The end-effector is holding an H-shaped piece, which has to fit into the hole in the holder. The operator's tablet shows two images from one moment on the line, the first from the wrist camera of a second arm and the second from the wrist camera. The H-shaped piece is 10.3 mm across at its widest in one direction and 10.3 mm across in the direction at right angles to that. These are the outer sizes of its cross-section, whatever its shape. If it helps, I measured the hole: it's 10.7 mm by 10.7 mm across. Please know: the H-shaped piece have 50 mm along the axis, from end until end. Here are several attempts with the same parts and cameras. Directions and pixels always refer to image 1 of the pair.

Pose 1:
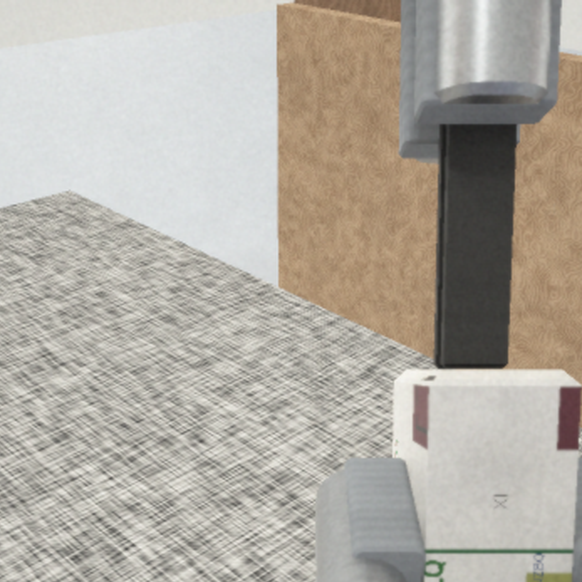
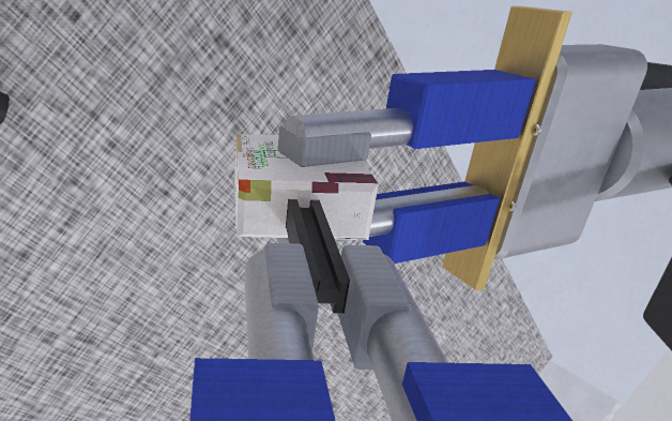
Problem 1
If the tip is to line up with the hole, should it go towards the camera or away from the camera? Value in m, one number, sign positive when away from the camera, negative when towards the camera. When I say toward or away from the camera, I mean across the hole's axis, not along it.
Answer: 0.0000
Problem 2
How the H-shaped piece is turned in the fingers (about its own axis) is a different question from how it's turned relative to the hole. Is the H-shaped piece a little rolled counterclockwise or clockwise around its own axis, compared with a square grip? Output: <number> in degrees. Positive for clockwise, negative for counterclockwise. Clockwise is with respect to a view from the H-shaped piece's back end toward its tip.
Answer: 0
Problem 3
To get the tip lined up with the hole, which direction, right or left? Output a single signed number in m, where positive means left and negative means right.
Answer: 0.0000
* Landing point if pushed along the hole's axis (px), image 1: (469, 369)

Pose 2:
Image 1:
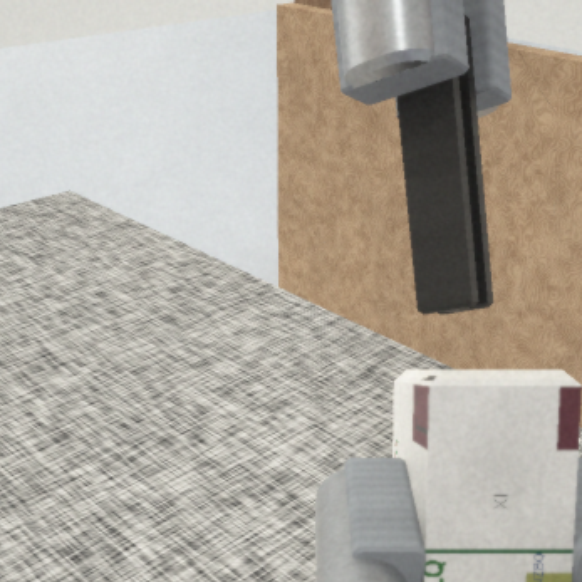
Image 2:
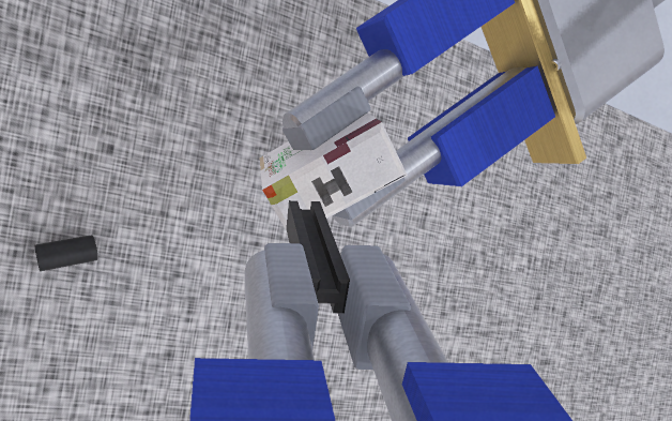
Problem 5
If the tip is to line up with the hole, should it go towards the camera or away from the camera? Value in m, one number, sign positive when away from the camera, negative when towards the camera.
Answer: -0.0125
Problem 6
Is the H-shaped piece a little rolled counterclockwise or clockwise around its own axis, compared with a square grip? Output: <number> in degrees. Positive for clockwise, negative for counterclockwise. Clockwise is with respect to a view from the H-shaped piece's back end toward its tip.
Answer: 0
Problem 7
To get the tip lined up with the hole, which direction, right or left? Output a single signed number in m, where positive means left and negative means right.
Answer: -0.0025
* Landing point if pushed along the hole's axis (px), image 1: (454, 369)

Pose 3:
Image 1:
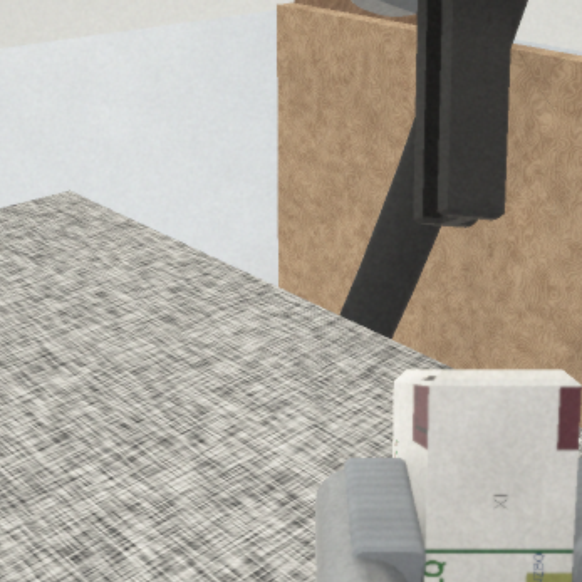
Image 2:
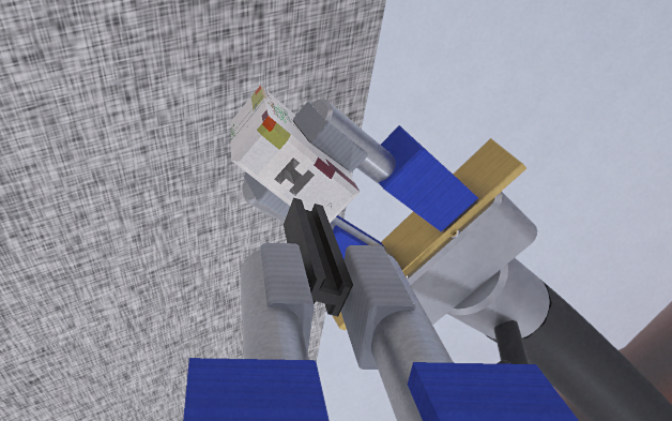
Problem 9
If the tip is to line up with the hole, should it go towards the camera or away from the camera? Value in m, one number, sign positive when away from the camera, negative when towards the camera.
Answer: 0.0036
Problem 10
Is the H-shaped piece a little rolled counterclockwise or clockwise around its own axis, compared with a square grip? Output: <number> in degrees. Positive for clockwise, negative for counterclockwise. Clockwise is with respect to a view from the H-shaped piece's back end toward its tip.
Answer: 14
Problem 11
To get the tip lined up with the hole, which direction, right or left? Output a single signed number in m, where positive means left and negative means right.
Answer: -0.0025
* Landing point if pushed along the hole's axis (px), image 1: (453, 369)

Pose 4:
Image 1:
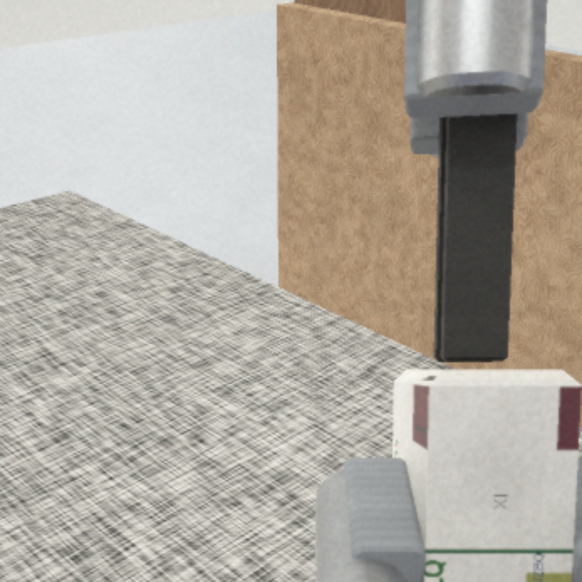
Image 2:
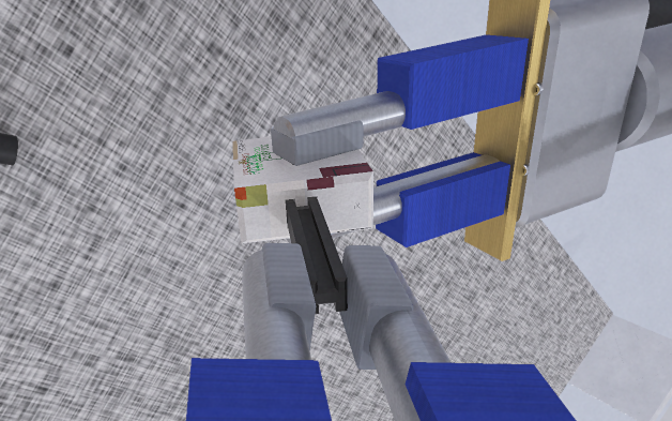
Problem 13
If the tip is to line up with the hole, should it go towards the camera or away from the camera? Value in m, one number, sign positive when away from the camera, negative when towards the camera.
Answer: 0.0000
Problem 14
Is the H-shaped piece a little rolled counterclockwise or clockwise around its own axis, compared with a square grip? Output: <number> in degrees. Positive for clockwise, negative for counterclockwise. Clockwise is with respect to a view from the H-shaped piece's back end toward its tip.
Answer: -9
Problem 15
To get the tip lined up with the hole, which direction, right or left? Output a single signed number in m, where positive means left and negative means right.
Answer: 0.0000
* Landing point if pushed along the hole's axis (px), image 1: (469, 369)

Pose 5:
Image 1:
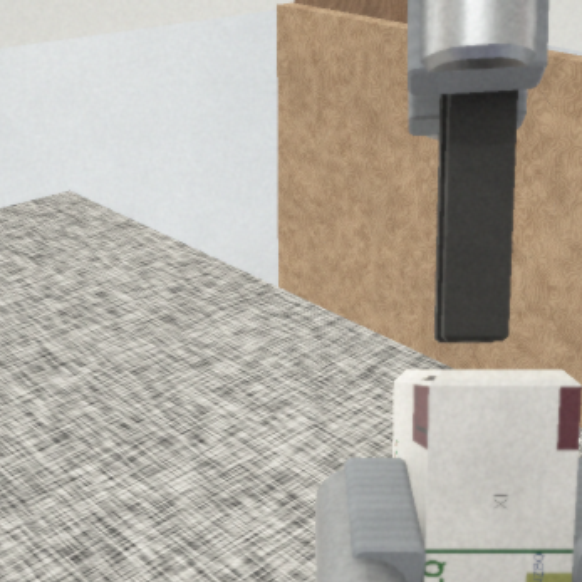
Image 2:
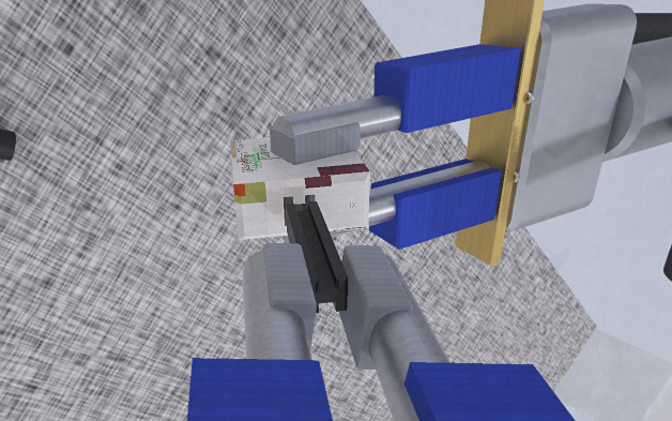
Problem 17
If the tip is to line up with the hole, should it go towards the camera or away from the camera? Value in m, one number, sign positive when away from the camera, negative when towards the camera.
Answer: 0.0000
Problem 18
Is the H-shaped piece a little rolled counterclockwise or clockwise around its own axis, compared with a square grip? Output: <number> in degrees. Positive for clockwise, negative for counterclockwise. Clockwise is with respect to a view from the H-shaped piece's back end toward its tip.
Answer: -7
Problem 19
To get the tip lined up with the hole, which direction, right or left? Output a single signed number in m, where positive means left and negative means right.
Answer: 0.0000
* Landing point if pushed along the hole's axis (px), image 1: (469, 369)

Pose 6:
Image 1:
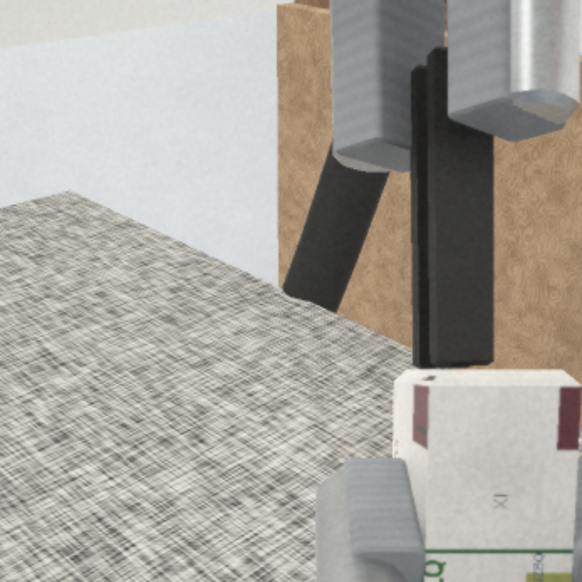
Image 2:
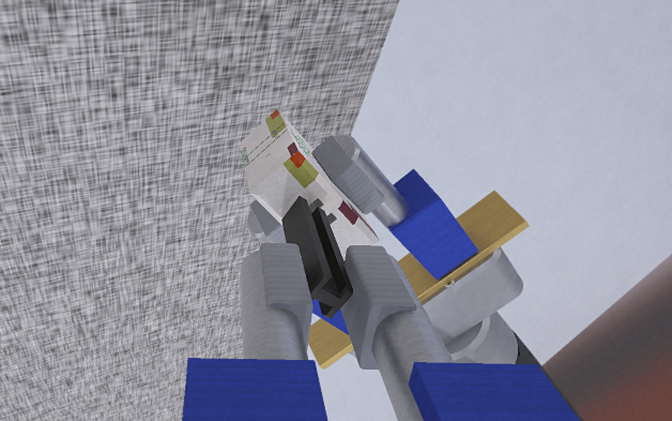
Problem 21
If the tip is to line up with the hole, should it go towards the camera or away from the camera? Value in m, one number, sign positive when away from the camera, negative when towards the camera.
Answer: -0.0041
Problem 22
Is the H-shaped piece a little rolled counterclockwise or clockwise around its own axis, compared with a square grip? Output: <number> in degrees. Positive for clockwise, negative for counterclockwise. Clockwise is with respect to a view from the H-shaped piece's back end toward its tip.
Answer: 30
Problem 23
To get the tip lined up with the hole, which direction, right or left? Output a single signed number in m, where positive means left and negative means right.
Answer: -0.0028
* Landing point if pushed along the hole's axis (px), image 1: (452, 369)
